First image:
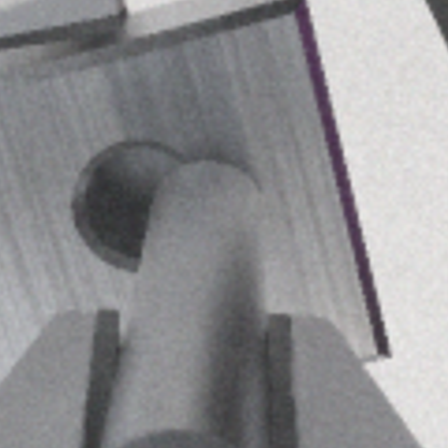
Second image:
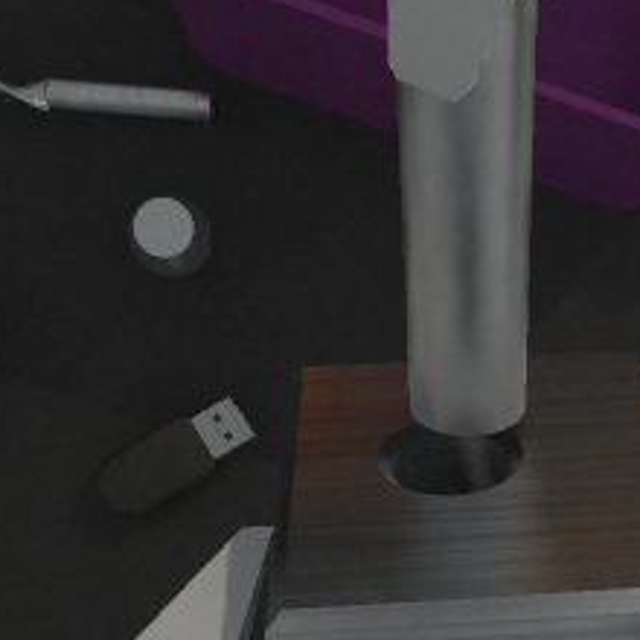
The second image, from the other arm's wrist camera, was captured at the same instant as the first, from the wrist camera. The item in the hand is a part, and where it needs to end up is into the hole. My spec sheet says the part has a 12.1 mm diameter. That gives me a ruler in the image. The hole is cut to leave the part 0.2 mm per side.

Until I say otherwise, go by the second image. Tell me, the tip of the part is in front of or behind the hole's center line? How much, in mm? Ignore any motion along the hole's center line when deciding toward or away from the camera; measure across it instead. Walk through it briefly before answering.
The second image: tip at [467, 406], hole at [450, 454]
The first image: tip at [208, 215], hole at [140, 207]
Let g be the gap along the axis, d the offset away from the second image's camera, and s the offset to the right in the second image
s ≈ 1.9 mm
In the second image it looks 5.0 mm out along the axis: 0.85 g + 0.52 d - 0.01 s = 5.0
In the first image it looks 7.1 mm across the axis (right is positive): 0.9 d + 0.43 s = 7.1
Solving: g = 1.6 mm, d = 7.0 mm
Answer: Behind, 7.0 mm

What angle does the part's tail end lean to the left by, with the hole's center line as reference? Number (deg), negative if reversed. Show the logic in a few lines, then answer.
Tip at [467, 406]
30 mm back along its center line: [465, 108]
If it were straight, that would be at [460, 107]
The difference has a component of 5.3 px to the right
At about 11.28 px/mm, that's 5.3 / 11.28 = 0.5 mm
Its tail end leans asin(0.5 / 30) = 1° that way, so its tip points to the left
Answer: -1

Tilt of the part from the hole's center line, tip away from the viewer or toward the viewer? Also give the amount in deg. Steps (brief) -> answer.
Tip at [467, 406]
30 mm back along its center line: [465, 108]
If it were straight, that would be at [460, 107]
The difference has a component of 1.2 px toward the viewer
At about 3.24 px/mm, that's 1.2 / 3.24 = 0.4 mm
Its tail end leans asin(0.4 / 30) = 1° that way, so its tip points away from the viewer
Answer: Away, 1 degree
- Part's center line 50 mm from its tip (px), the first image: [186, 432]
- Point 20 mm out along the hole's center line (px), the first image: [126, 271]
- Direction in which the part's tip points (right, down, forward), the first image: [0.05, -0.42, 0.91]
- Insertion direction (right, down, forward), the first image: [0.04, -0.40, 0.91]
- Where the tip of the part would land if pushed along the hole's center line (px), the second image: [468, 419]
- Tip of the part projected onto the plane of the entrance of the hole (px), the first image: [208, 211]
